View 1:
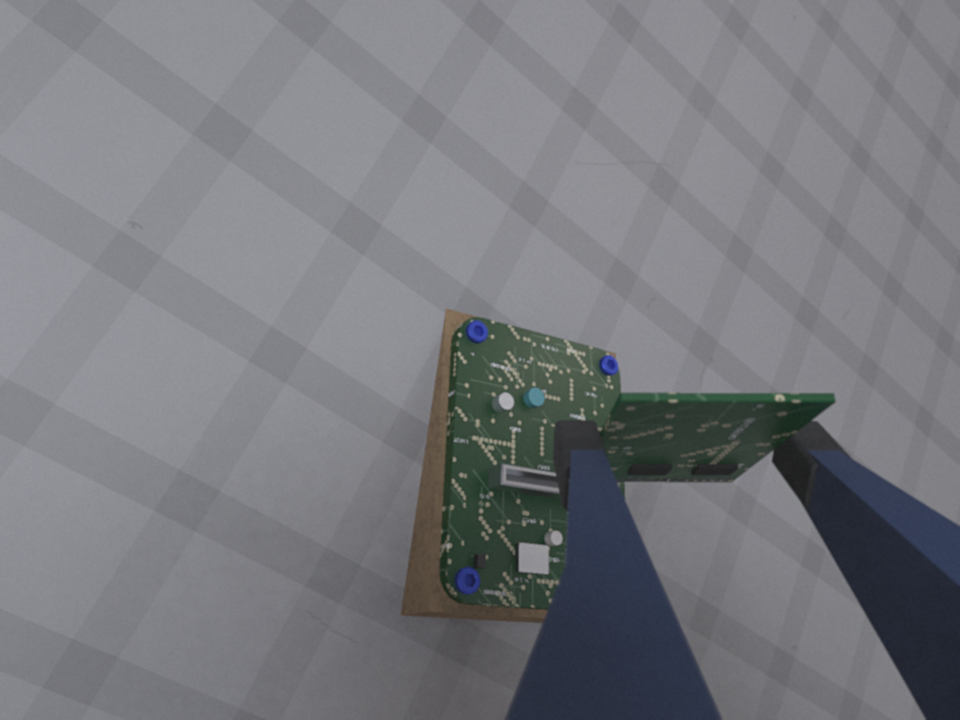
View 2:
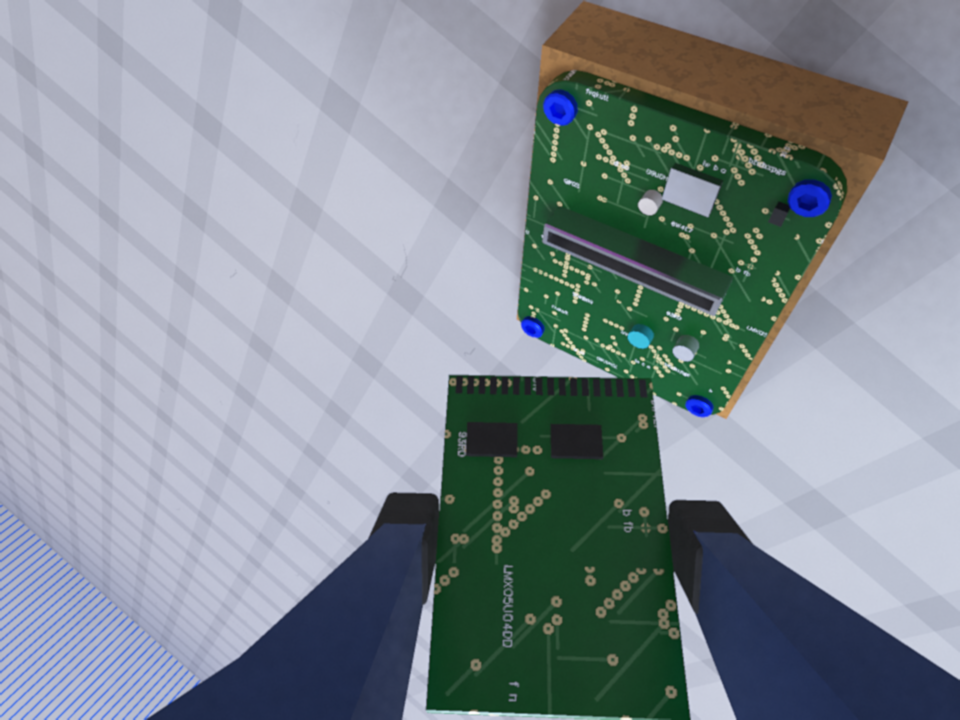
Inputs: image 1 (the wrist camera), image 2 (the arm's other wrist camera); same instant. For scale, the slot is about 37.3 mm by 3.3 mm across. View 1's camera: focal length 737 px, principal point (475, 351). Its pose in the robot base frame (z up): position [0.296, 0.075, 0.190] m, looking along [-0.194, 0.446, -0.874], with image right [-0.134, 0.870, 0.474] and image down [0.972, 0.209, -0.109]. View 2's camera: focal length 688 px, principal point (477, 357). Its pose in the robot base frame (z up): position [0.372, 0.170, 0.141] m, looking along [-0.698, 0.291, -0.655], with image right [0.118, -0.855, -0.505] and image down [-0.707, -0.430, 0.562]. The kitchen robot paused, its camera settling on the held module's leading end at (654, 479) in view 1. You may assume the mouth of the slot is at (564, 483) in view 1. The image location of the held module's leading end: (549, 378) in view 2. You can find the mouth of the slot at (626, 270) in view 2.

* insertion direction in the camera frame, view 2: [0.52, -0.69, 0.50]
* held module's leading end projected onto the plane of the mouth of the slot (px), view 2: (630, 254)
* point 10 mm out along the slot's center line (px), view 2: (606, 301)
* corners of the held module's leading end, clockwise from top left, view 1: (577, 475), (730, 475), (731, 482), (578, 482)
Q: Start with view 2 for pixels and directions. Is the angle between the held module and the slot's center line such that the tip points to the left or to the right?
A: left
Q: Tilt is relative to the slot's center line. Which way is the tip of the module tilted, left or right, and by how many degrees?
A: Left, 29 degrees
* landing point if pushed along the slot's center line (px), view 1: (564, 500)
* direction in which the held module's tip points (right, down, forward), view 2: [0.04, -0.84, 0.54]
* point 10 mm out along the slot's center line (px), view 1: (586, 477)
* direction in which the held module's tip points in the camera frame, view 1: [-0.01, 0.41, 0.91]
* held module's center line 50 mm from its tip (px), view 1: (721, 404)
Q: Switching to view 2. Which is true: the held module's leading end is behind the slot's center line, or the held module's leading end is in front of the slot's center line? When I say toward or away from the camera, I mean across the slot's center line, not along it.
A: in front
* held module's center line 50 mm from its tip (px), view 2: (556, 687)
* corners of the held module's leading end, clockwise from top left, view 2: (448, 373), (651, 377), (649, 382), (449, 378)
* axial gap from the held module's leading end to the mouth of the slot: 35.4 mm
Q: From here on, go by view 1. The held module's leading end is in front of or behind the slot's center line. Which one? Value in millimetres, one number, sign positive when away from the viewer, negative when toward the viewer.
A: -1.3
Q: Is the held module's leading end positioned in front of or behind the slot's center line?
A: in front
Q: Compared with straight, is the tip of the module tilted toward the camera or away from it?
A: The tip is tilted 27° away from the camera.
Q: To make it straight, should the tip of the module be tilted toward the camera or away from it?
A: The tip should be tilted 27° toward the camera.
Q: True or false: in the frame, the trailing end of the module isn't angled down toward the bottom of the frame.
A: True
